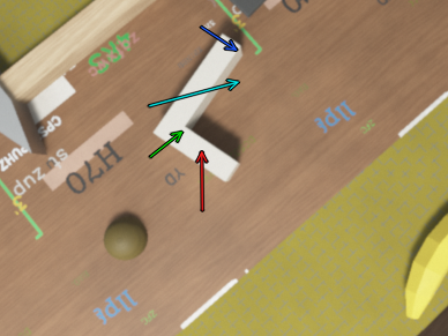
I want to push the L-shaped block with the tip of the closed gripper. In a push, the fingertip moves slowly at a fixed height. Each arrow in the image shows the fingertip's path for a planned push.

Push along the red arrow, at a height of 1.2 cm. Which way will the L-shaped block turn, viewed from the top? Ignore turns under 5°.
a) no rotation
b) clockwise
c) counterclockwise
a
